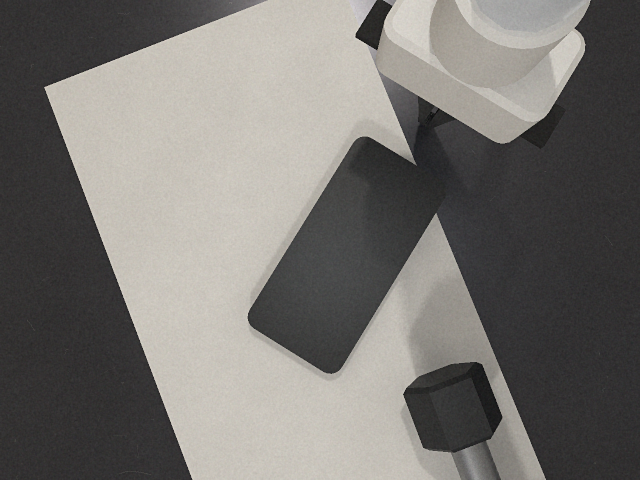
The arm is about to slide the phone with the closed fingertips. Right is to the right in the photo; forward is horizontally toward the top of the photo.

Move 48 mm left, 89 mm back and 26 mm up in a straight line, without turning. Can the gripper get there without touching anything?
Yes
